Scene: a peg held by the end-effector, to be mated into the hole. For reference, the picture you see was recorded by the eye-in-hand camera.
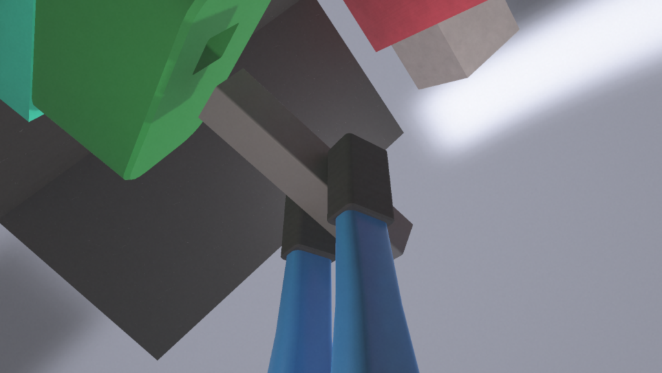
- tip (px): (220, 92)
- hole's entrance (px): (215, 49)
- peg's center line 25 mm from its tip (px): (288, 153)
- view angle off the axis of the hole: 74°
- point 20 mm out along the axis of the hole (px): (271, 99)
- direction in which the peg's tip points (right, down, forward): [-0.74, -0.66, -0.15]
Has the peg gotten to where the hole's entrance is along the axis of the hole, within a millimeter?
no
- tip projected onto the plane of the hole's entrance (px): (196, 71)
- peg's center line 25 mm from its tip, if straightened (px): (288, 153)
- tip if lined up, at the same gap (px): (239, 70)
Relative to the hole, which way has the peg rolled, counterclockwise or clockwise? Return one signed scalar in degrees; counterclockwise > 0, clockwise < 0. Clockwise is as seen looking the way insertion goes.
-2
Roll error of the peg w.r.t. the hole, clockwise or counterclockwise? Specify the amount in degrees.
2° clockwise
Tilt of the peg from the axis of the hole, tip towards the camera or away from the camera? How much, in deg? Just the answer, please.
0°
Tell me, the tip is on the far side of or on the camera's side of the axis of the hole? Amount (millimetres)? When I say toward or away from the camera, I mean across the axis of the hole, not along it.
0.3 mm to the far side
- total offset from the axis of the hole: 8.0 mm
